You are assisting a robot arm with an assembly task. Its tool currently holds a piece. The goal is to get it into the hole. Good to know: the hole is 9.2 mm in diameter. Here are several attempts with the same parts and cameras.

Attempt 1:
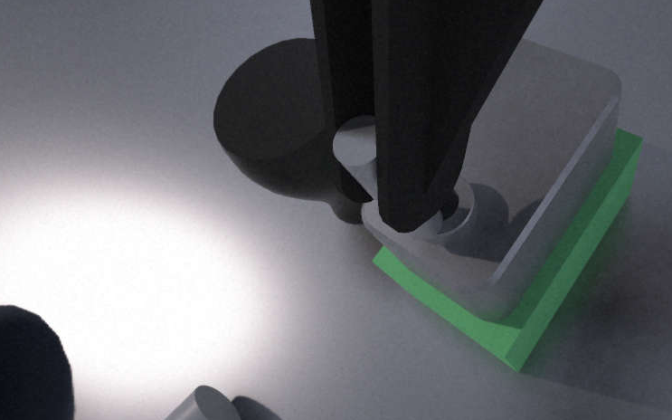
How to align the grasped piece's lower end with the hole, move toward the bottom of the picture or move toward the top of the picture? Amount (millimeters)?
4.2 mm up
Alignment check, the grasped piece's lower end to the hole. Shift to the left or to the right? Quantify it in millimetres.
3.4 mm right
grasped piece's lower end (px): (422, 221)
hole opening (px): (438, 202)
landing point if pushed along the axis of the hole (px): (422, 221)

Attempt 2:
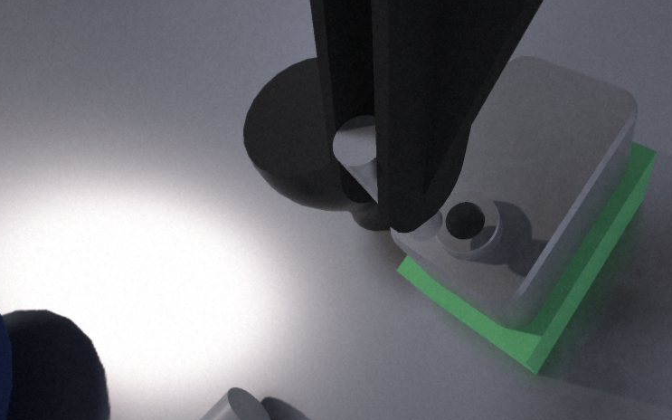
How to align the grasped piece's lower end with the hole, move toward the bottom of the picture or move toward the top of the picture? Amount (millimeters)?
3.1 mm up
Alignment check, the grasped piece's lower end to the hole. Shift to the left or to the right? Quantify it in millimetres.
7.3 mm right
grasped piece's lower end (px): (422, 221)
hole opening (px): (465, 220)
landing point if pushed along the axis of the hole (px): (434, 236)

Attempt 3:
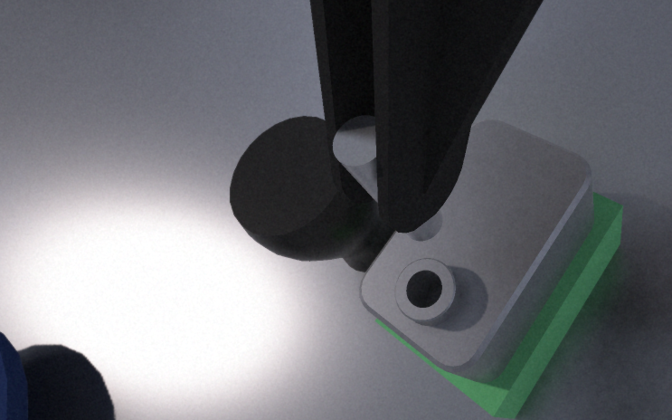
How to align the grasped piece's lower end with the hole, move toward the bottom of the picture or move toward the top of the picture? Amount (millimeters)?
9.1 mm down
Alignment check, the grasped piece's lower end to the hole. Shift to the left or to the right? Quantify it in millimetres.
6.3 mm left
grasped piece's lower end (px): (422, 221)
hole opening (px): (424, 288)
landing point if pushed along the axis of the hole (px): (448, 249)

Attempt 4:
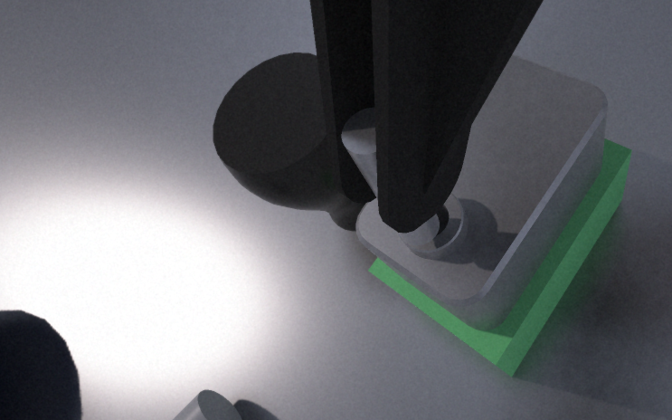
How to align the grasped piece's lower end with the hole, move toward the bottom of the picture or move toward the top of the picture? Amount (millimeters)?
3.5 mm up
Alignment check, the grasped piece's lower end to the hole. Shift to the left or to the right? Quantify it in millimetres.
0.9 mm right
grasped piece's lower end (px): (419, 226)
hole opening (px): (428, 218)
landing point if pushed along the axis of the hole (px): (424, 233)

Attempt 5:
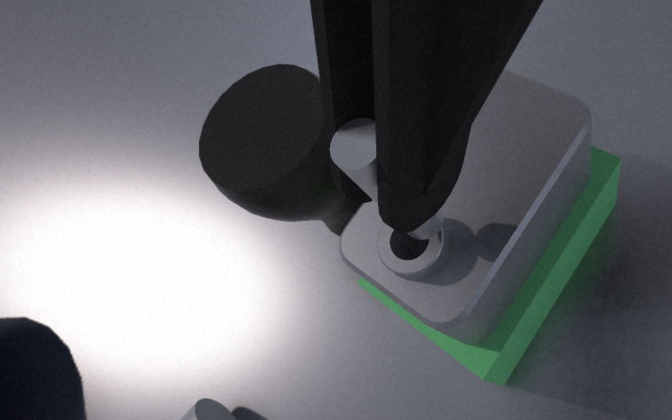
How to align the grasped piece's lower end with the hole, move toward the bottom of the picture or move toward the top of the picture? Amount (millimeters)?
2.6 mm down
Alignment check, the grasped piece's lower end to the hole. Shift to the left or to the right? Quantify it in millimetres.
4.7 mm left
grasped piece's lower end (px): (423, 219)
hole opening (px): (409, 240)
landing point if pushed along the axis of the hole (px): (429, 226)

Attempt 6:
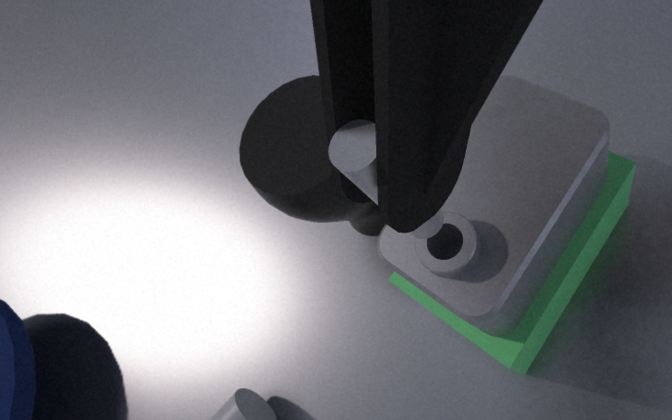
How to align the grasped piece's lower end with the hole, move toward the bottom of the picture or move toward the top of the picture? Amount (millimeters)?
0.0 mm
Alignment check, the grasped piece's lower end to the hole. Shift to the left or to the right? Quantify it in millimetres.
0.1 mm left
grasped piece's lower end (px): (424, 218)
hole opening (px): (444, 241)
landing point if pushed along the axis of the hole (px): (445, 241)

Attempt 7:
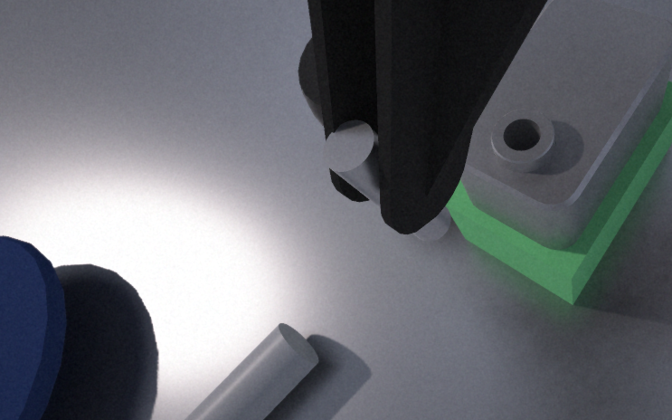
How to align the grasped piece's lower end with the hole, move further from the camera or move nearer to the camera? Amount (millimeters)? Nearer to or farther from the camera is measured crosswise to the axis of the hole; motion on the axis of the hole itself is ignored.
19.2 mm further
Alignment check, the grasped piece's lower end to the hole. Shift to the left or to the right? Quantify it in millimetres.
26.3 mm right
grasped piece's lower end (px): (431, 221)
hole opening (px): (521, 134)
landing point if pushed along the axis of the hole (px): (445, 241)

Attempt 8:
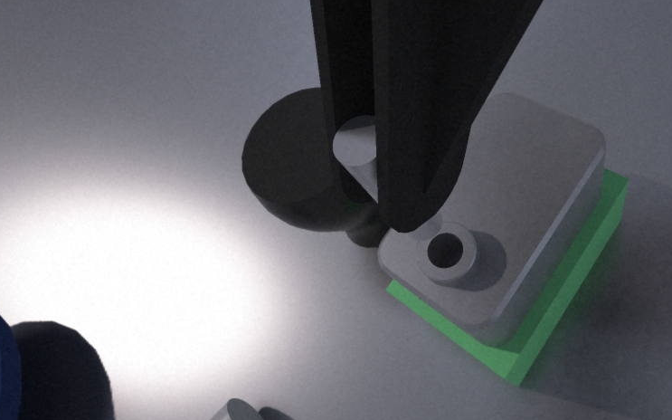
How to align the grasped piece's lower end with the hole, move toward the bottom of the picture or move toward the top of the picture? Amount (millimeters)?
0.0 mm
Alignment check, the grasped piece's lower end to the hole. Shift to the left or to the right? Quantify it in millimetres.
0.0 mm
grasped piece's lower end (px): (422, 221)
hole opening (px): (445, 250)
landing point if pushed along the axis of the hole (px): (445, 250)
